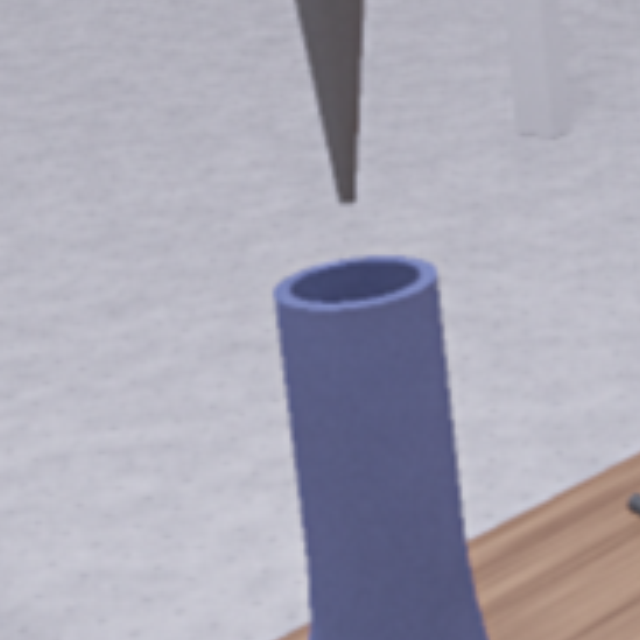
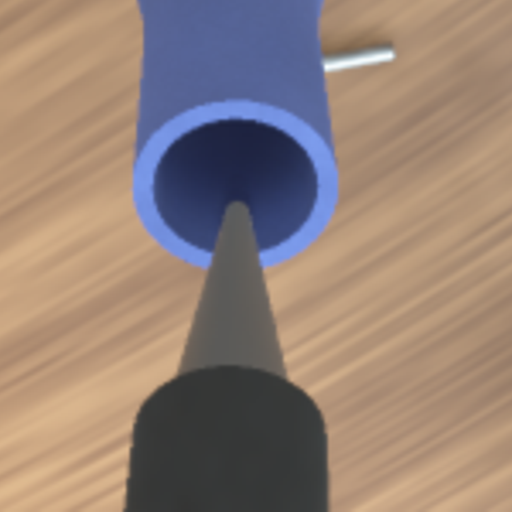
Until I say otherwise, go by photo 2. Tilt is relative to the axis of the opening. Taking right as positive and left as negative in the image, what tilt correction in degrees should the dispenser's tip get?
-2°
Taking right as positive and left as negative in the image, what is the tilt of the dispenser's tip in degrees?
2°
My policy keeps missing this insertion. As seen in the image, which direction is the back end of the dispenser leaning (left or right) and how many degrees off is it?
Left, 2 degrees
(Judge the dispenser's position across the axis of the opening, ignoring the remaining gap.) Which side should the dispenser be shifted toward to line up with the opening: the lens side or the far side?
the far side
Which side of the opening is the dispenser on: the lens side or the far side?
the lens side
